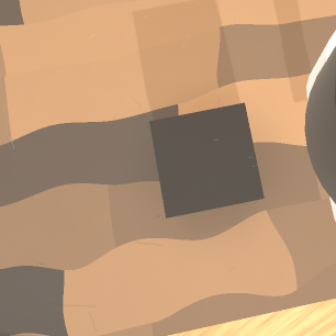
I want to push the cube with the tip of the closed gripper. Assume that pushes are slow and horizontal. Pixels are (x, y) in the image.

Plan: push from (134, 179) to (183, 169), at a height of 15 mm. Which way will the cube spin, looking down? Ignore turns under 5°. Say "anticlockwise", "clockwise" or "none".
none
